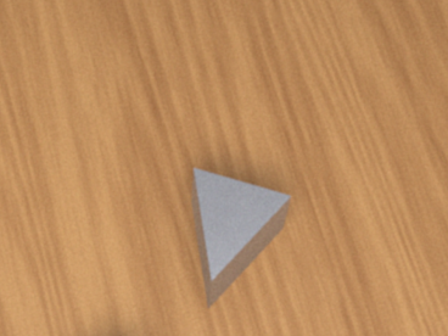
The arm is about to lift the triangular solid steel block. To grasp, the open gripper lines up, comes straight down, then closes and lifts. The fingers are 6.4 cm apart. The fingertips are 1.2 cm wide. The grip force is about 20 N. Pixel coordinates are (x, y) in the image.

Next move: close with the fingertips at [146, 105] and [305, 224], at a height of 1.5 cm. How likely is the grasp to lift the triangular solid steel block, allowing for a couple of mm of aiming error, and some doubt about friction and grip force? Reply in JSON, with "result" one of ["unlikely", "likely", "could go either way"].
{"result": "could go either way"}
